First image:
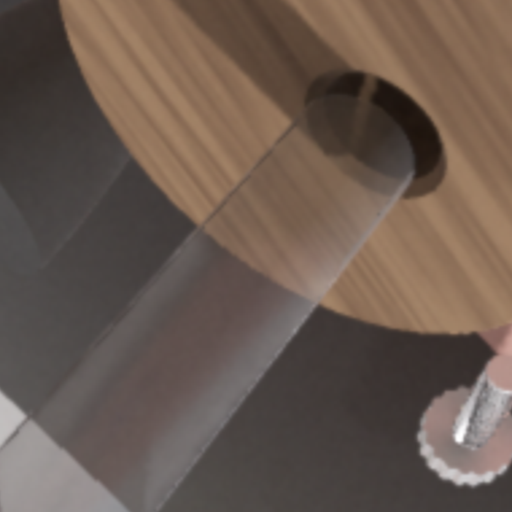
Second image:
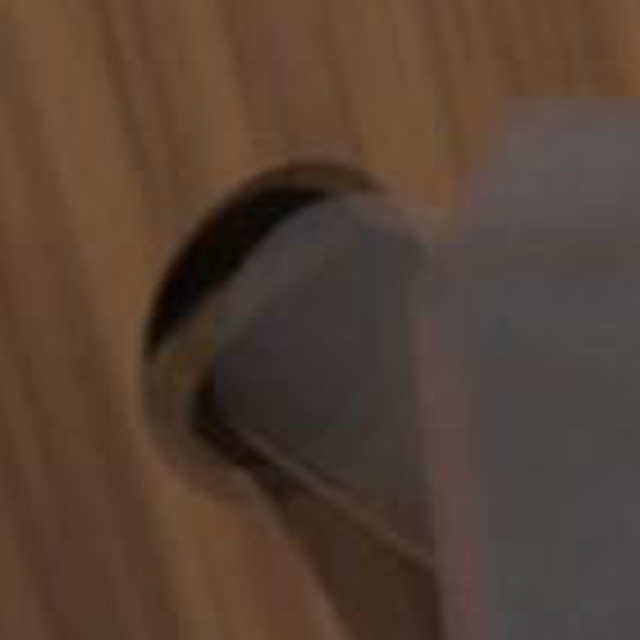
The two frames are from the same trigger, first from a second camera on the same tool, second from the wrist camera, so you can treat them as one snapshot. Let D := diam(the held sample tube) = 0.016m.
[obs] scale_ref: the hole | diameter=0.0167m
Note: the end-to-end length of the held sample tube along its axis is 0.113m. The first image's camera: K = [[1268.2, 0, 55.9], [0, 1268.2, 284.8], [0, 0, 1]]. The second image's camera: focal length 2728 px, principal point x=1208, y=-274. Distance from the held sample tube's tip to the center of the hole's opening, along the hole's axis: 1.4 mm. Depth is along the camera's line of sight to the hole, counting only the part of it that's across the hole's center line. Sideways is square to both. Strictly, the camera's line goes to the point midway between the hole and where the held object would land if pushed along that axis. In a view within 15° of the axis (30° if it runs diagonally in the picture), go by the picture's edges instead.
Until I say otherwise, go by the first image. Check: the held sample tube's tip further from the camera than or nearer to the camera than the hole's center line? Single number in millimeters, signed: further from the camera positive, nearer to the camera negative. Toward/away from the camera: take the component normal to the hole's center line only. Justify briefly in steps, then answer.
The first image: leading end at x=357, y=145, hole at x=373, y=135
The second image: leading end at x=330, y=320, hole at x=289, y=332
Let g be the gap along the axis, d the offset away from the first image's camera, and s the offset to the right in the first image
s ≈ -0.7 mm
In the first image it looks 2.2 mm out along the axis: 0.8 g + 0.6 d = 2.2
In the second image it looks -1.3 mm across the axis (down is positive): -0.91 d - 0.42 s = -1.3
Solving: g = 1.4 mm, d = 1.8 mm
=> 1.8
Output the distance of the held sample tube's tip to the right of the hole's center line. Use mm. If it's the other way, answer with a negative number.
-0.7
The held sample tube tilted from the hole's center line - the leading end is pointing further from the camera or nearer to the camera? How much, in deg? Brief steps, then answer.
Leading end at x=357, y=145
50 mm back along its center line: x=137, y=409
If it were straight, that would be at x=105, y=426
The difference has a component of 27.5 px nearer to the camera
At about 3.28 px/mm, that's 27.5 / 3.28 = 8.4 mm
Its back end leans asin(8.4 / 50) = 10° that way, so its leading end points further from the camera
=> Further, 10 degrees
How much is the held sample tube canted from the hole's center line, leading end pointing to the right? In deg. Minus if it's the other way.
-2
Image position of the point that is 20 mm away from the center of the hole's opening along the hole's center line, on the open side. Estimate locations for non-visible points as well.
x=280, y=239
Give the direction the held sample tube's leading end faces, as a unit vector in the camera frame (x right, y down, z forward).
[0.58, -0.61, 0.54]
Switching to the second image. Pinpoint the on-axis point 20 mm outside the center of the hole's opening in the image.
x=518, y=404
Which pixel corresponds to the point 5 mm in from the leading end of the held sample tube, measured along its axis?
x=373, y=347
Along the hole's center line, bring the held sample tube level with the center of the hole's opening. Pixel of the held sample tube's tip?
x=315, y=315
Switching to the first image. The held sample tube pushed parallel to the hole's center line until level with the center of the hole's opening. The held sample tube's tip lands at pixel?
x=363, y=138
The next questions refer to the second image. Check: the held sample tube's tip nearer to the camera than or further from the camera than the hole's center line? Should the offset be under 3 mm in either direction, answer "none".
none
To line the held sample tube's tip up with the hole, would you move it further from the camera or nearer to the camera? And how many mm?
Nearer, 1.4 mm
